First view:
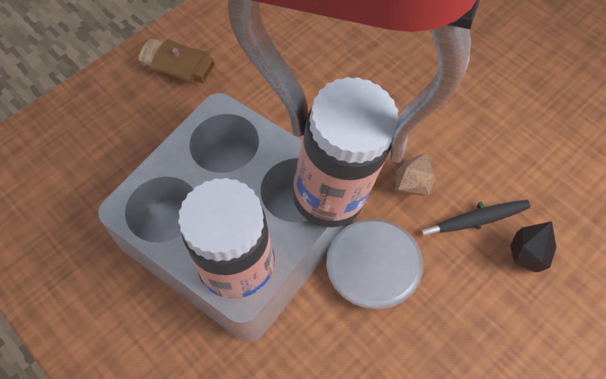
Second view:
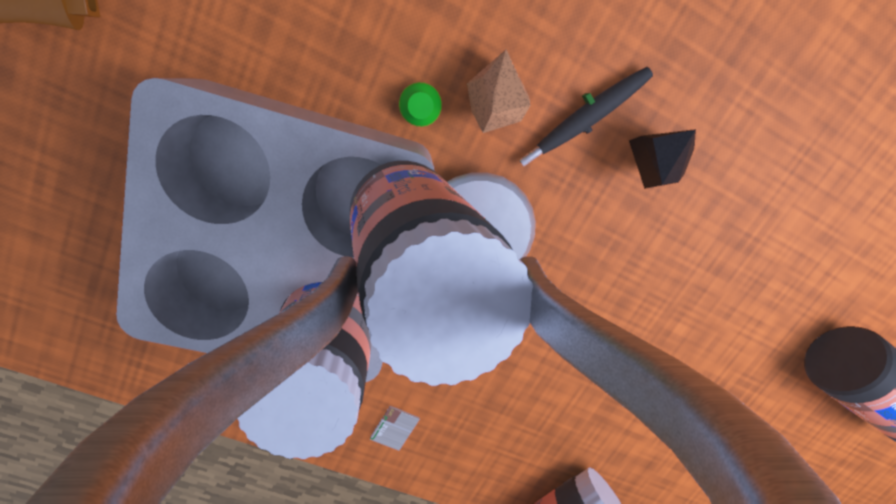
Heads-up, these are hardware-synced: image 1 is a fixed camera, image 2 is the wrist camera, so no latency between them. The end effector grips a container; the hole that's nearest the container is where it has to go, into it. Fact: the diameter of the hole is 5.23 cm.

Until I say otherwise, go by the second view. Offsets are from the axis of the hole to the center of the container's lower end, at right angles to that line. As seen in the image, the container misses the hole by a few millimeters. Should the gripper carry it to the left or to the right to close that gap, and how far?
To the left, 22.5 mm
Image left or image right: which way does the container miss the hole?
Image right
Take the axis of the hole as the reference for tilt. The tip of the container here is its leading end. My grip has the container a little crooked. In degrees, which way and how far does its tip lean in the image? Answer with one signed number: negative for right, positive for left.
9°
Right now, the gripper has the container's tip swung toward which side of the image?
Left
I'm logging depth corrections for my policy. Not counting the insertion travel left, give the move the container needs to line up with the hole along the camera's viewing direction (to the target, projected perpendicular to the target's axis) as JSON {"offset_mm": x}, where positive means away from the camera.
{"offset_mm": 6.9}
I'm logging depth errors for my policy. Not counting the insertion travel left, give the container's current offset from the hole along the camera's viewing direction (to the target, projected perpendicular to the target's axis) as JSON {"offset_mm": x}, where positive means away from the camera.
{"offset_mm": -6.9}
